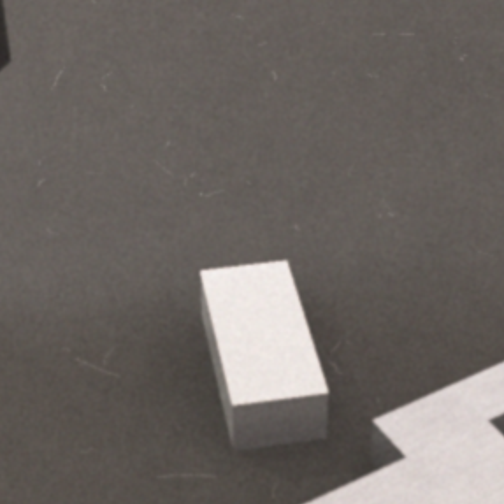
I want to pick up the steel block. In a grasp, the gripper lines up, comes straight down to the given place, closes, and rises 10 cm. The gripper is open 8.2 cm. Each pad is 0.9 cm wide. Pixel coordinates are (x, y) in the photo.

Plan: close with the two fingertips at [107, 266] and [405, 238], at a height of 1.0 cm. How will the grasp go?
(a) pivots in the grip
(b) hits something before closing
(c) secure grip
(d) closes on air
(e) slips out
d
